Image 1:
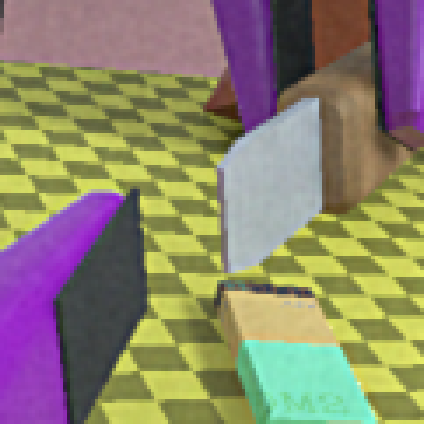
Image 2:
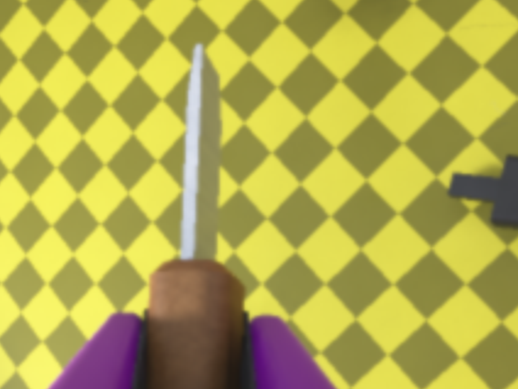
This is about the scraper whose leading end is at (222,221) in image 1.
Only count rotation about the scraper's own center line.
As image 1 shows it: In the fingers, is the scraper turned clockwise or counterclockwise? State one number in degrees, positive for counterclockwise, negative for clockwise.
-13.2
